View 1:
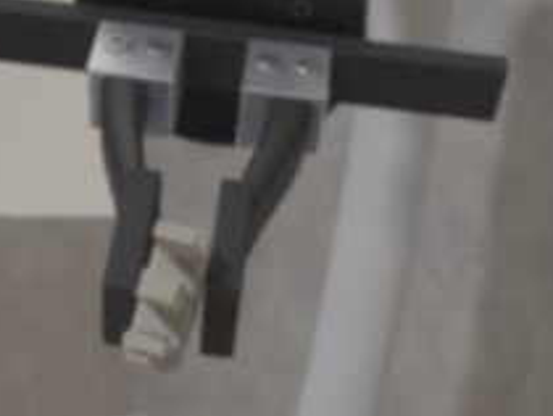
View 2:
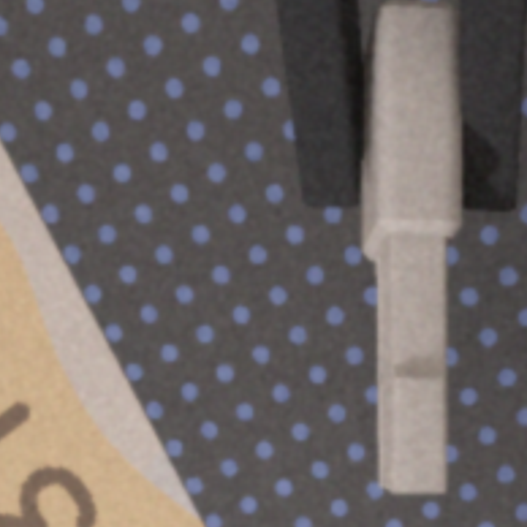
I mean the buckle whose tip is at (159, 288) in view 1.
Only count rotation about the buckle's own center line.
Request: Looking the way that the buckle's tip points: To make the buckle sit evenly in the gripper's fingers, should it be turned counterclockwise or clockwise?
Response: Clockwise

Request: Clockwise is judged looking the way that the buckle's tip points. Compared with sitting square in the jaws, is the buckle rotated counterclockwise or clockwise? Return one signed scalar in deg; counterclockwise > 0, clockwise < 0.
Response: 9

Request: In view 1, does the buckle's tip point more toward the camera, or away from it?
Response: Toward

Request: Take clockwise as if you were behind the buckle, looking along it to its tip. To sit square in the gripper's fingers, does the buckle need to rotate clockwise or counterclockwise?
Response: Clockwise

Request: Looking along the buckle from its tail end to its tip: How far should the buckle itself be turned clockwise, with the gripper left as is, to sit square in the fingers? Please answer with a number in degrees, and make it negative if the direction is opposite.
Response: 9
